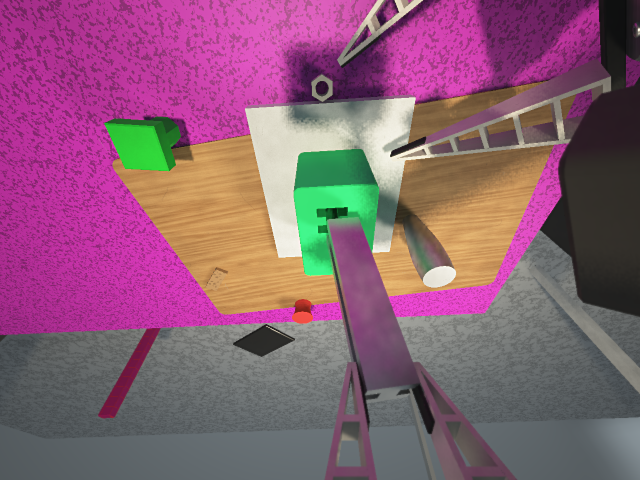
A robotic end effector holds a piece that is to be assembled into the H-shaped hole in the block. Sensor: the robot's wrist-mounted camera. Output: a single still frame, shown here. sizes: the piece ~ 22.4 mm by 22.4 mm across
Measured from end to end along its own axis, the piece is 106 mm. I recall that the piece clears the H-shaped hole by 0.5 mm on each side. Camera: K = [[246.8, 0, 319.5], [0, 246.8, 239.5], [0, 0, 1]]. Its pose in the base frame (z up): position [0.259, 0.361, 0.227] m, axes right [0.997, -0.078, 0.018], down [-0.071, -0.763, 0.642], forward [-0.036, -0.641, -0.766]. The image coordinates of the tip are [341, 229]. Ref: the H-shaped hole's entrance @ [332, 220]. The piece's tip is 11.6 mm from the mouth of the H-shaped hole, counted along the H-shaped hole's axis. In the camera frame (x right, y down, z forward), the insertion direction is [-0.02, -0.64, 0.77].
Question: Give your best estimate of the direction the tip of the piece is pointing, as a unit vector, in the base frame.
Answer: [-0.10, 0.09, -0.99]
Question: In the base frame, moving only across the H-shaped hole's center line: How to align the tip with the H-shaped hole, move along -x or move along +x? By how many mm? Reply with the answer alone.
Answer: -x, 6.3 mm
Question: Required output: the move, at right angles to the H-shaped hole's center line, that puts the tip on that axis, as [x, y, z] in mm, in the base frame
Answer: [-6.3, 0.5, 0.0]
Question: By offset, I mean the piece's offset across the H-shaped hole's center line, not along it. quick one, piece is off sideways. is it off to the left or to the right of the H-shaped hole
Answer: to the right
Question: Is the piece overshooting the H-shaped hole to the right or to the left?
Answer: right
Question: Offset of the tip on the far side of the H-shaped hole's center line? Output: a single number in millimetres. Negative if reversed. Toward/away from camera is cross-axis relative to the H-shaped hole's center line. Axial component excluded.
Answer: 0.9
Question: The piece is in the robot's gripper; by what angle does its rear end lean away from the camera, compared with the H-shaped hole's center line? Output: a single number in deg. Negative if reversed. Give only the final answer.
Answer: 6
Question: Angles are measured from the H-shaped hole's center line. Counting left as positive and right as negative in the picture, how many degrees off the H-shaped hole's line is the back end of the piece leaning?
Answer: -6°
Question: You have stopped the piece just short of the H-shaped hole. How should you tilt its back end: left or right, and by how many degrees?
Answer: Left, 6°
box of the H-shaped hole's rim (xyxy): [316, 207, 347, 233]
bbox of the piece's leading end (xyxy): [326, 217, 358, 241]
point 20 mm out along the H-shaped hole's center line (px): [334, 237]
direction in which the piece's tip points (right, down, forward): [-0.13, -0.70, 0.70]
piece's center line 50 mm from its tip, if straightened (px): [349, 282]
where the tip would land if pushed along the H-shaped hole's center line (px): [340, 220]
